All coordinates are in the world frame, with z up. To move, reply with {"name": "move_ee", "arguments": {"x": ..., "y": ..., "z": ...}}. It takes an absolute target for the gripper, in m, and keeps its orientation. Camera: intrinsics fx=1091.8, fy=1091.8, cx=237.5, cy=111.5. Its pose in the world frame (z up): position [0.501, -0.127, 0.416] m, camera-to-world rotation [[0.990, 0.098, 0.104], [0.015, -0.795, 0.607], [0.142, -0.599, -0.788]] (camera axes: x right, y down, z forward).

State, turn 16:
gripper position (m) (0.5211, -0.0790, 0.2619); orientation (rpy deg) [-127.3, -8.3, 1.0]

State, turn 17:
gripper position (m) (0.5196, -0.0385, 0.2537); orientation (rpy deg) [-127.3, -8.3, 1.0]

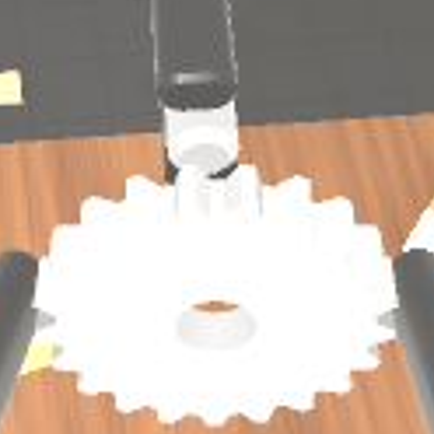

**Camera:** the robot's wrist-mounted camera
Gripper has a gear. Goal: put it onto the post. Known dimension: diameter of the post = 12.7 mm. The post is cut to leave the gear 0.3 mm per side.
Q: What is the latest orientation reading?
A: [-127.3, -8.3, 1.0]
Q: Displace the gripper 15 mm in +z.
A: {"name": "move_ee", "arguments": {"x": 0.5196, "y": -0.0385, "z": 0.2687}}
